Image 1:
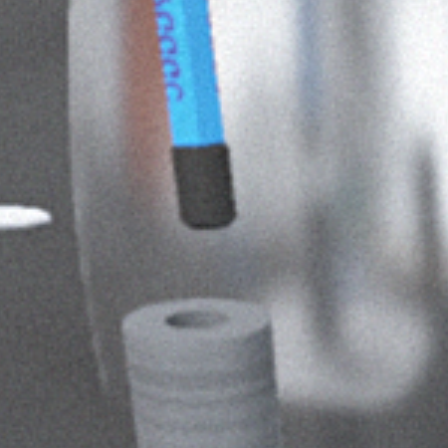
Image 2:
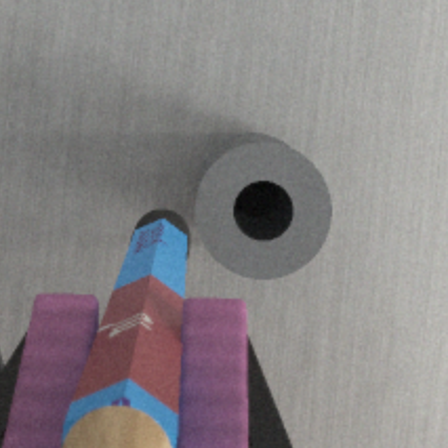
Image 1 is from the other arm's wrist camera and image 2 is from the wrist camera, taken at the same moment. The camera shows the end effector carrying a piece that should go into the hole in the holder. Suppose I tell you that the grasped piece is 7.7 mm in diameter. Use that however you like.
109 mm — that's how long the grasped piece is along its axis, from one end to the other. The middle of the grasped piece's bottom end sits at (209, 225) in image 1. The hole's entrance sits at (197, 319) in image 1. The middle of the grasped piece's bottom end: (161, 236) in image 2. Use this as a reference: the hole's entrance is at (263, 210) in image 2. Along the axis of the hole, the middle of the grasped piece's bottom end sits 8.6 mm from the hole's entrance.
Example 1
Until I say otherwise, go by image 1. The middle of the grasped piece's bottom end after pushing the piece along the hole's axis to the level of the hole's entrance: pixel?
(216, 289)

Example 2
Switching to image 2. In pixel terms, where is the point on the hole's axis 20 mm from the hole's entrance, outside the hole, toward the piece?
(270, 225)

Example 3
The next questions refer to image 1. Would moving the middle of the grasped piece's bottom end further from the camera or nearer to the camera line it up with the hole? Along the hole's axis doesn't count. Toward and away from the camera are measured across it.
Nearer

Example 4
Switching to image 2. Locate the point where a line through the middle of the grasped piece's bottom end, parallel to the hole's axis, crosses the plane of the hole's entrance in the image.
(164, 229)

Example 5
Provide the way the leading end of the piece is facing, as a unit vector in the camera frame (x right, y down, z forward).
[-0.01, 0.00, 1.00]

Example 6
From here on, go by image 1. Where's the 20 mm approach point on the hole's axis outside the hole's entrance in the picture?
(179, 157)

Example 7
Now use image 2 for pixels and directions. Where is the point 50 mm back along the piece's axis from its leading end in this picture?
(147, 308)

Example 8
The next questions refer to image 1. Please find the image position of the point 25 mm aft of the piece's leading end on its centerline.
(184, 20)

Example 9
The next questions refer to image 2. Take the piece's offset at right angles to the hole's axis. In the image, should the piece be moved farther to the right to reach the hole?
Yes

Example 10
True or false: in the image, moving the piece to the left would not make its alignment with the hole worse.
False
